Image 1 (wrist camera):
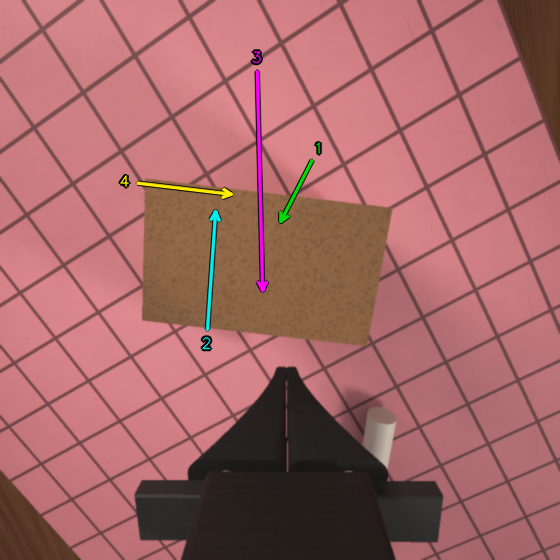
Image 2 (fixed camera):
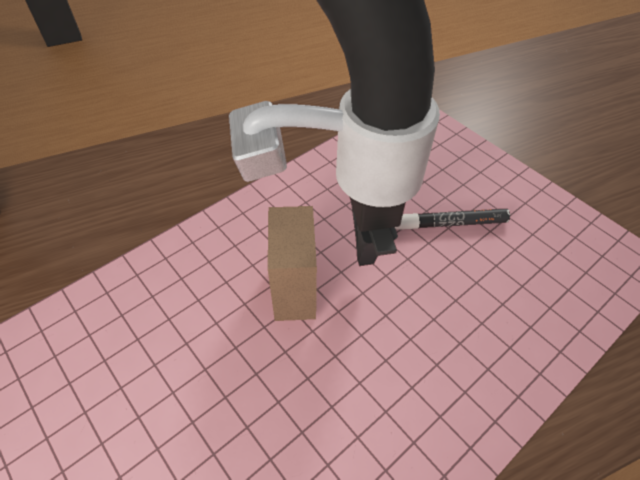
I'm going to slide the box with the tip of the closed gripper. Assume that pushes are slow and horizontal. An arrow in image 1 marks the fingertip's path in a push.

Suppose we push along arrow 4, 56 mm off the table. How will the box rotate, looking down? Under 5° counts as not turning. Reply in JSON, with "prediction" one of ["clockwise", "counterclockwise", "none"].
{"prediction": "clockwise"}
